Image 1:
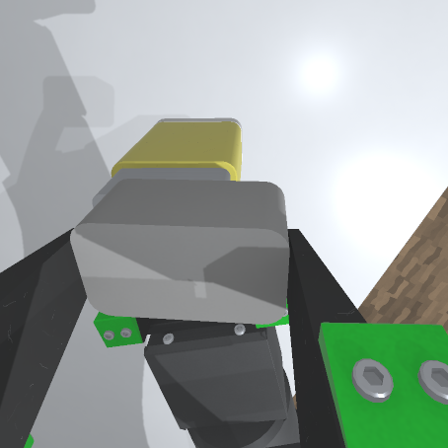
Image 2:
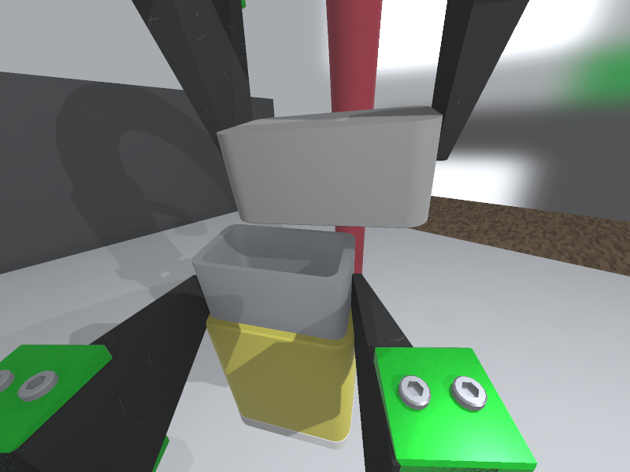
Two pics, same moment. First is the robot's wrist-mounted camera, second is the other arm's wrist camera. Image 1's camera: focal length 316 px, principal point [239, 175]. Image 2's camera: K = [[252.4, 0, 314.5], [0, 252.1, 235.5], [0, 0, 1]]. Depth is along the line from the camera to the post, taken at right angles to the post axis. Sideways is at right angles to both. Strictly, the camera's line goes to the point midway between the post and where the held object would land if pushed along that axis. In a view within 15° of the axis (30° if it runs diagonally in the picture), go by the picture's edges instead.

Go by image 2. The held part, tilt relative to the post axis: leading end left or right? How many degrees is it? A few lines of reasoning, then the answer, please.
Leading end at [332, 202]
20 mm back along its center line: [327, 136]
If it were straight, that would be at [331, 135]
The difference has a component of 3.6 px left
At about 3.58 px/mm, that's 3.6 / 3.58 = 1.0 mm
Its rear end leans asin(1.0 / 20) = 3° that way, so its leading end points right
Answer: 3° right

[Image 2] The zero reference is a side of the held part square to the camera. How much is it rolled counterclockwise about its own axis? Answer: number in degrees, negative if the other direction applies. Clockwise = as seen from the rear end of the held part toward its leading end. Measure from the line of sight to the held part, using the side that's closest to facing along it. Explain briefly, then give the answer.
Across its leading end, its midline runs from [255, 201] to [423, 203]
Square to the camera, that would run from [249, 208] to [419, 195]
So it's rolled about 12° clockwise
Answer: -12

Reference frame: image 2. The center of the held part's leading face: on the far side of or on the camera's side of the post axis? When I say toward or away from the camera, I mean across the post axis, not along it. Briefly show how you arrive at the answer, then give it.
Image 2: leading end at [332, 202], post at [276, 247]
Image 1: leading end at [199, 222], post at [161, 225]
Let g be the gap along the axis, d the offset away from image 2's camera, and s the offset to the right in image 2
s ≈ 19.0 mm
In image 2 it looks 11.6 mm out along the axis: 0.85 g + 0.53 d - 0.07 s = 11.6
In image 1 it looks -5.3 mm out along the axis: 0.6 g - 0.57 d - 0.56 s = -5.3
Solving: g = 12.7 mm, d = 4.0 mm
Answer: far side
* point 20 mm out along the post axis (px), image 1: [145, 260]
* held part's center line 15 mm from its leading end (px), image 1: [189, 252]
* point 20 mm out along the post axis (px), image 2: [268, 189]
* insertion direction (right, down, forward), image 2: [0.05, 0.86, 0.51]
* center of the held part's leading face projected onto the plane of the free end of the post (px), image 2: [332, 236]
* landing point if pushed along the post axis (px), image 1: [204, 203]
